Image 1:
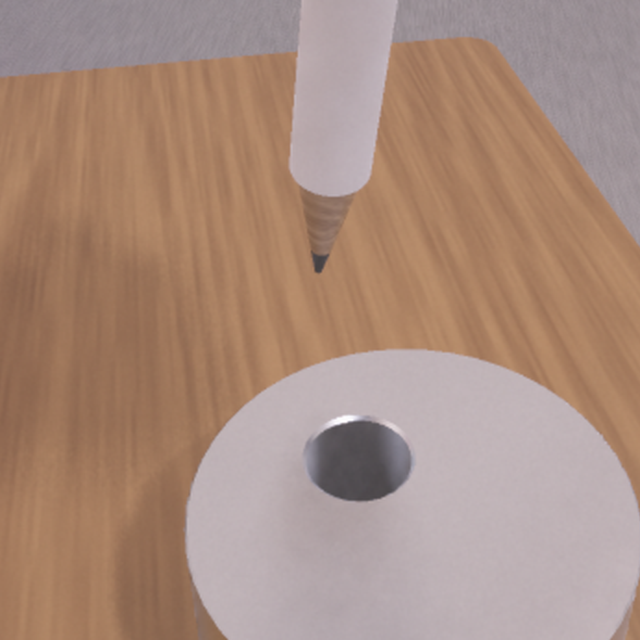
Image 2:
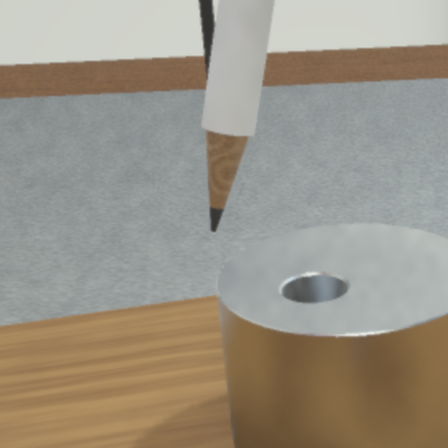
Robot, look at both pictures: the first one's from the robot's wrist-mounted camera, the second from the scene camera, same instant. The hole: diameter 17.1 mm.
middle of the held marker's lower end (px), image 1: (318,270)
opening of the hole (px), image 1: (358,456)
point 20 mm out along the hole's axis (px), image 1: (358,363)
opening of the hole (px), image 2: (314,287)
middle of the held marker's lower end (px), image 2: (213,231)
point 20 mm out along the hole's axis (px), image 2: (309,214)
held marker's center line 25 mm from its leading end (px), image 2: (228,129)
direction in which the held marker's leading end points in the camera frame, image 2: [-0.17, 0.95, 0.27]
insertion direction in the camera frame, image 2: [0.05, 0.93, 0.38]
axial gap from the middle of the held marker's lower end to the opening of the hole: 19.7 mm
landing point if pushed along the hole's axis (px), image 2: (221,304)
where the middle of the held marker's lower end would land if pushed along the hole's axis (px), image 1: (321,357)
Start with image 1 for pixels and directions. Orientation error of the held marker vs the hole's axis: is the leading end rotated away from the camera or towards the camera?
away
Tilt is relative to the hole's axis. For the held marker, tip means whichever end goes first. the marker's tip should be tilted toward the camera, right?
yes
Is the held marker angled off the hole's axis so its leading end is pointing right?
no
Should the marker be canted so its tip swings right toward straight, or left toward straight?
Right
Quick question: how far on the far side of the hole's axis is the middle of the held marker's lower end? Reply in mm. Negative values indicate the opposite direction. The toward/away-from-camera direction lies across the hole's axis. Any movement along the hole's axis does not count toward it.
23.5
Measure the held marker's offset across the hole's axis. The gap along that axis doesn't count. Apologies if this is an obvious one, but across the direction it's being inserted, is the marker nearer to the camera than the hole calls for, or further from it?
further
